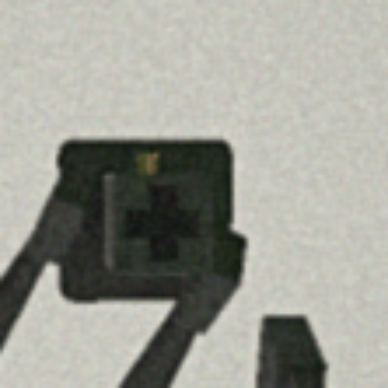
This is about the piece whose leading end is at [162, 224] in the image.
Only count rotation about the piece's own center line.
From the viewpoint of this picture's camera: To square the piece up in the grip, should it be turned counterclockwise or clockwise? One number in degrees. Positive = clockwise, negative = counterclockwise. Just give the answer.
26

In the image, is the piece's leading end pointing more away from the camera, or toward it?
Toward

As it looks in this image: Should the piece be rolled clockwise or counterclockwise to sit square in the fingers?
Clockwise

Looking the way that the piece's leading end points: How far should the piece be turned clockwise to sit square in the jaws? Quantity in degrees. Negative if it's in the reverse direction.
-26
